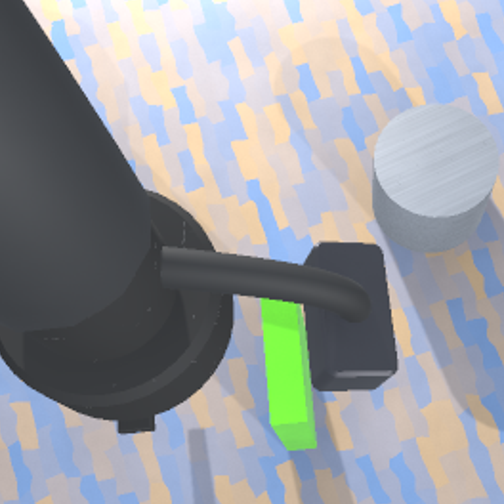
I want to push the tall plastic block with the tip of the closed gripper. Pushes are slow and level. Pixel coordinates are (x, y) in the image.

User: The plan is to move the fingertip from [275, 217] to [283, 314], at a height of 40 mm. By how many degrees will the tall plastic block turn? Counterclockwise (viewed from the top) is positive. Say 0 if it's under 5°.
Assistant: 0
